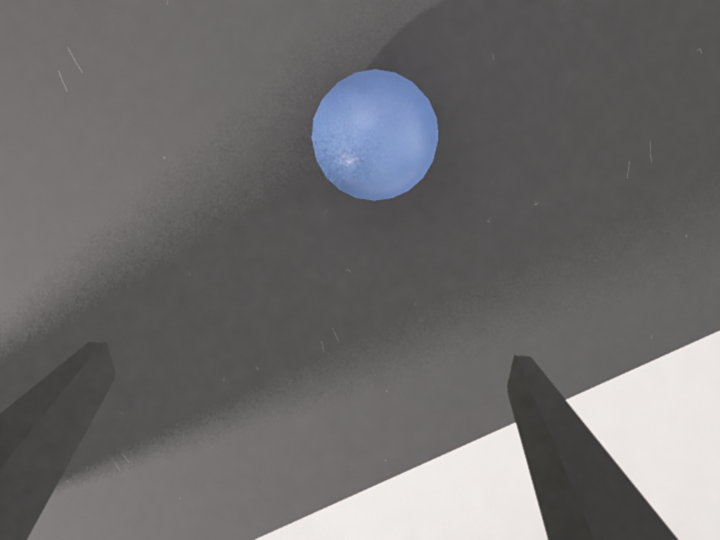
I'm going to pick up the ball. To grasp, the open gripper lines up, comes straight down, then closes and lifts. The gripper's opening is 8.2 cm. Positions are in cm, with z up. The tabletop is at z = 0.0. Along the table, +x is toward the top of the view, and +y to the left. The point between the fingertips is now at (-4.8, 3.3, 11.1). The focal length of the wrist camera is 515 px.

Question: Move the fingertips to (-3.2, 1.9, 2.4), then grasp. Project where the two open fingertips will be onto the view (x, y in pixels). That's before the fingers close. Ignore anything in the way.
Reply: (253, 149) and (499, 157)

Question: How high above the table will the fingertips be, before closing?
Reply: 2.4 cm

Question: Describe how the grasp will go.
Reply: It's held firmly, and lifts cleanly.
